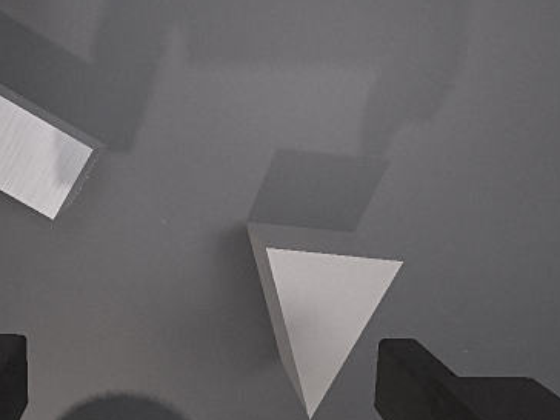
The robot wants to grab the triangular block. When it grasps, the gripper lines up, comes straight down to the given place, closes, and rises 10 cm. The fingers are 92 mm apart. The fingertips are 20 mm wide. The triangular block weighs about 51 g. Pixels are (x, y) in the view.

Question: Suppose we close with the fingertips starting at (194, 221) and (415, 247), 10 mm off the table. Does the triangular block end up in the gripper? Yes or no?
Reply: Yes
